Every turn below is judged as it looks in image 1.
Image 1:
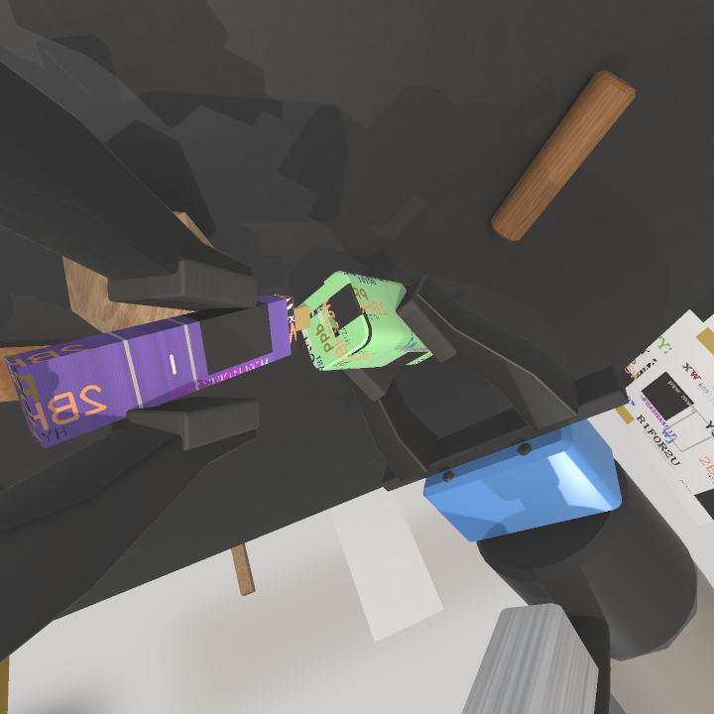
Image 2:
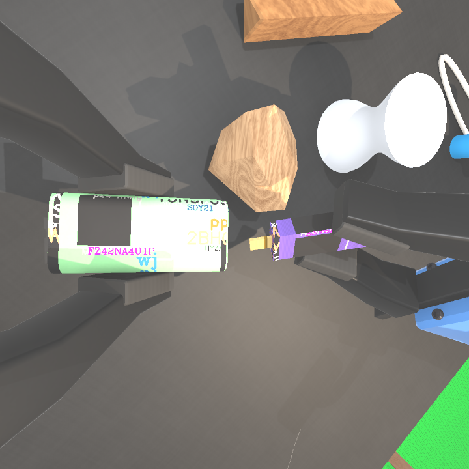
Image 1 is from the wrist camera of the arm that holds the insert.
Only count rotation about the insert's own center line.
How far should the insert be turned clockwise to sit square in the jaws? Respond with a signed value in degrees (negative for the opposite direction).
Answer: -14
